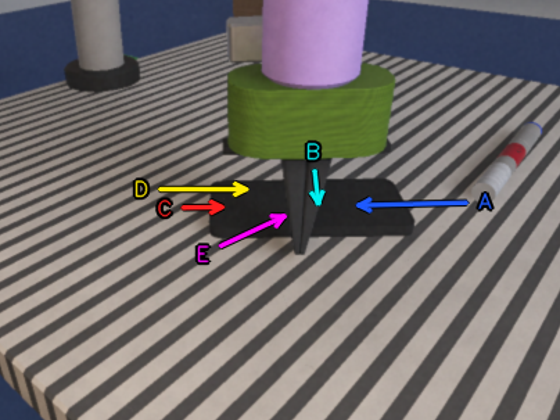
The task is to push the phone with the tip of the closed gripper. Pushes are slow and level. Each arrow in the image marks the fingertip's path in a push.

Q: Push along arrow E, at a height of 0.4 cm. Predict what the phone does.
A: It slides, and turns clockwise by about 15° (seen from above).
